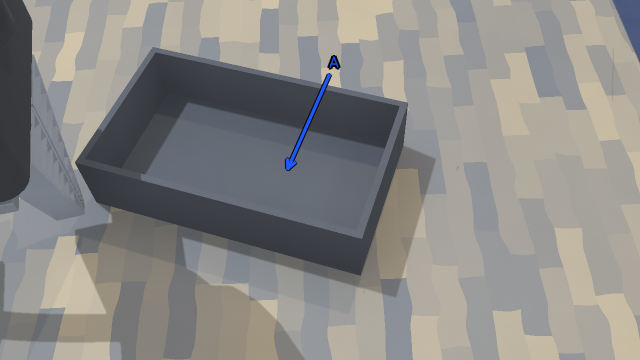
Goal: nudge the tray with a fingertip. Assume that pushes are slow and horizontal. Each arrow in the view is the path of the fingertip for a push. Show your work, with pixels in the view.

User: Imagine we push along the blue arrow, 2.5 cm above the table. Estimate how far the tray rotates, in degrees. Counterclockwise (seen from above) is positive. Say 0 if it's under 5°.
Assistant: Center of mass: [250, 159]
Path: [329, 75] to [287, 168]
Looking along the push, its line passes 2.7 cm left of the center of mass.
Pushing on the left turns it clockwise.
Answer: -31
